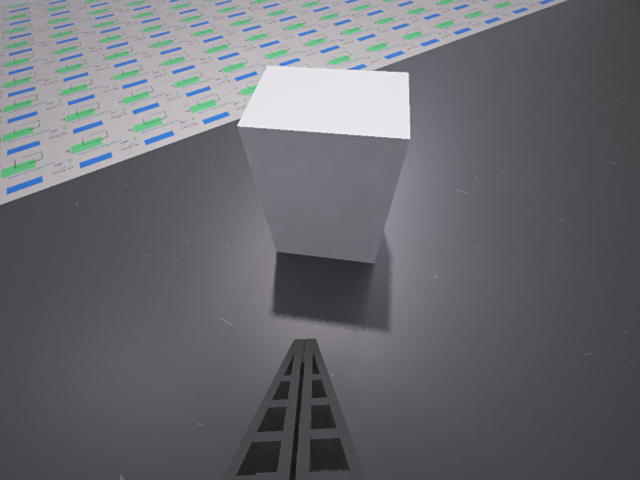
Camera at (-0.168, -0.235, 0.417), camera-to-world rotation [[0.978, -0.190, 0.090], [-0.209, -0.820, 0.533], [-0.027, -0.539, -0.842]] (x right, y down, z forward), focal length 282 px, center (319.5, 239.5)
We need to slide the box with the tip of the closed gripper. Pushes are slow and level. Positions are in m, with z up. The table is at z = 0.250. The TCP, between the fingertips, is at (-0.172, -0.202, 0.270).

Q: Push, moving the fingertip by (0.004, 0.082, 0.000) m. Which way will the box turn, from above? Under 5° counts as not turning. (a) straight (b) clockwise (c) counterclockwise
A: b
